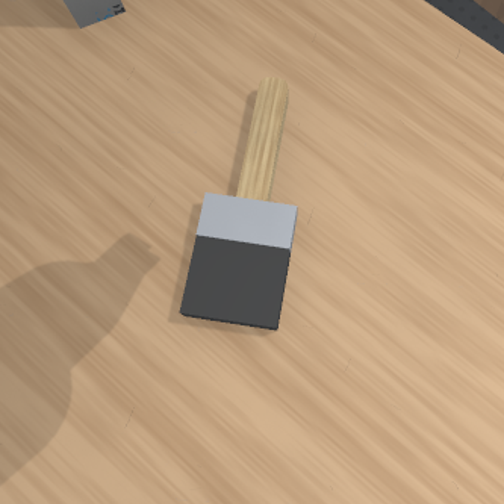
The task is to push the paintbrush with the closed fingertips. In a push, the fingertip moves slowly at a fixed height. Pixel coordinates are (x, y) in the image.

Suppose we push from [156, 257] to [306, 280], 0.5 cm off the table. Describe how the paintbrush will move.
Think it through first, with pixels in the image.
In the image, it goes mostly right.
The center of mass is at [249, 218].
The push's line passes below the center of mass.
Pushing right, below the center of mass, turns it counterclockwise.
Answer: It slides, and turns counterclockwise by about 45° (seen from above).
